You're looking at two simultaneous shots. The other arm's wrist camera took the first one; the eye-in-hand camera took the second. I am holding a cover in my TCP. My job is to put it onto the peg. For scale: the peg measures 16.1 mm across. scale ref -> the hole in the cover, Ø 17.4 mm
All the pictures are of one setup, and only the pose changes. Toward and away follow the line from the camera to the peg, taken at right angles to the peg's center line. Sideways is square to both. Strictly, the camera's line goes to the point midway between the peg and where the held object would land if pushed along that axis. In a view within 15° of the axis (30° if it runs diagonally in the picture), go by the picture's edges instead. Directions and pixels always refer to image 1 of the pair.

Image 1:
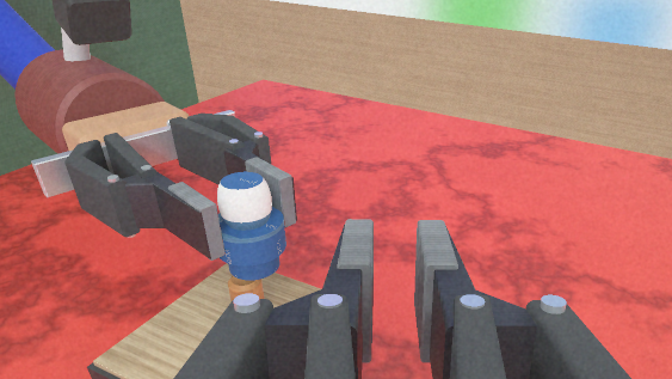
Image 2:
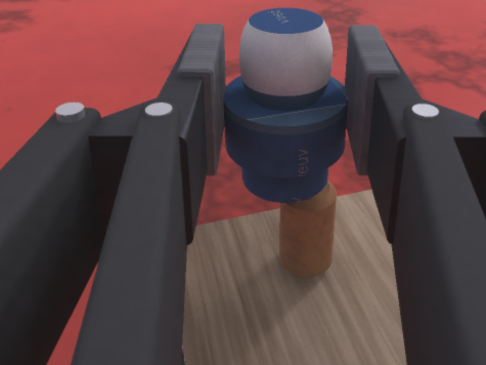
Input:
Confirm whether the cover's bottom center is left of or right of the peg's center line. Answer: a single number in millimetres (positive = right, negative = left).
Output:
5.9
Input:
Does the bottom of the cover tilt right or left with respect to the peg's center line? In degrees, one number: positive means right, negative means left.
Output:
-0.1
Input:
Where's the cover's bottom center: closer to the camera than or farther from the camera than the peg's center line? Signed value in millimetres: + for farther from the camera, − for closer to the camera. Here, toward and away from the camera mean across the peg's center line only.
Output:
3.1
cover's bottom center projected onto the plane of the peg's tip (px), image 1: [255, 272]

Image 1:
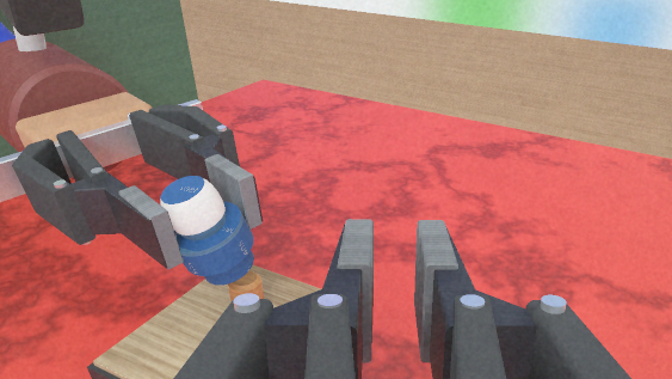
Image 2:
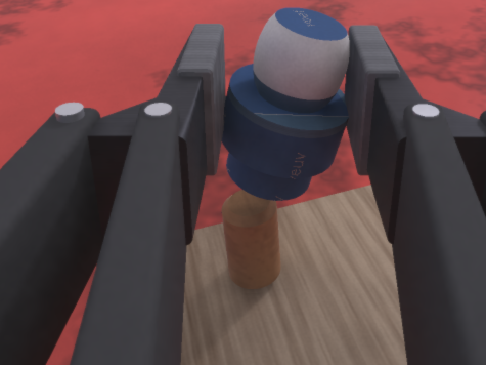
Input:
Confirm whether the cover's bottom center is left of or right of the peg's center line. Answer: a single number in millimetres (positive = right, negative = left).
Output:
-5.6
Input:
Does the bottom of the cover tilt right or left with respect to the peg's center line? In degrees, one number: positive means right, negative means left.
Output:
15.4
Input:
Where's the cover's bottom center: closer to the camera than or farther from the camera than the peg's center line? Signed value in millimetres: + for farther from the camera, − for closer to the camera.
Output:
-2.8
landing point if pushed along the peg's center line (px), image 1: [232, 283]

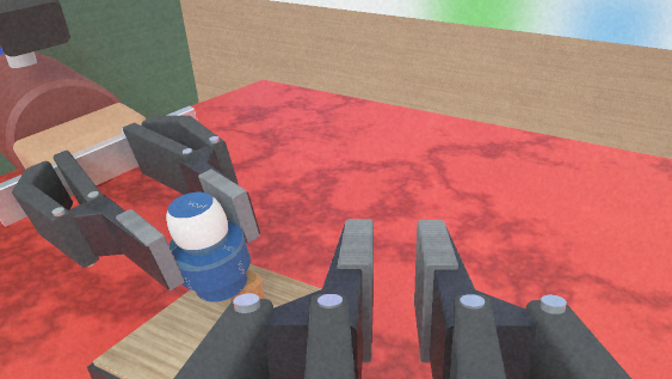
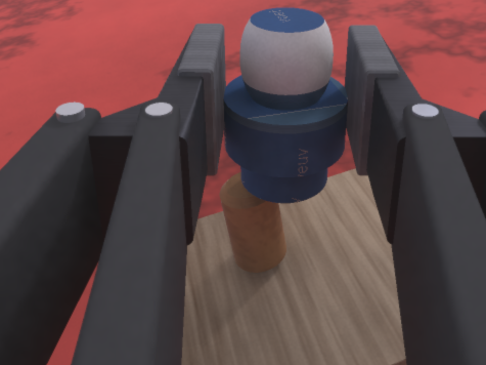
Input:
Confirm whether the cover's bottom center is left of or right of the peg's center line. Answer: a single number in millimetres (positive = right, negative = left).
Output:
-10.5
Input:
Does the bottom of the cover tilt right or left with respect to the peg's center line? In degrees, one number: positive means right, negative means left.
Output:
7.1
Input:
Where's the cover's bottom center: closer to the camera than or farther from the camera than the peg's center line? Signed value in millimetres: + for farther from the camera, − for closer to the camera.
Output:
-3.8
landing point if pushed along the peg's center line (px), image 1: [222, 286]

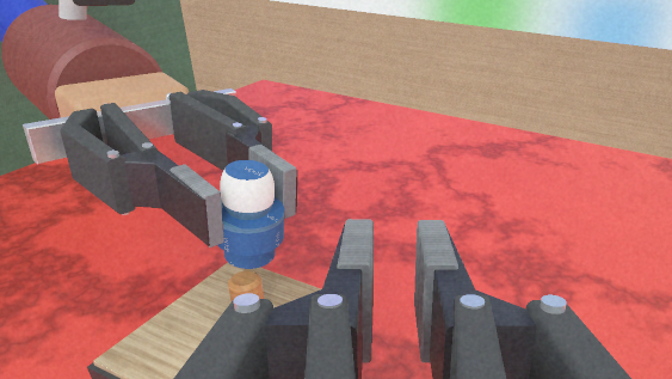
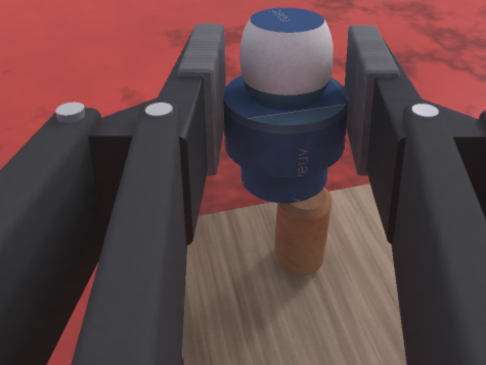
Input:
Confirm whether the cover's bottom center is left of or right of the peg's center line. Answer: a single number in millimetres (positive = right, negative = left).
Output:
4.6
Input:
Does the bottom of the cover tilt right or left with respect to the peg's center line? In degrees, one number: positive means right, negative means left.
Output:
-5.2
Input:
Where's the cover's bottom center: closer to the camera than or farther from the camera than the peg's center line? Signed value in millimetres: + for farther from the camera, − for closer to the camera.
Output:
6.0
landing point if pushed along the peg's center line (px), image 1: [252, 269]
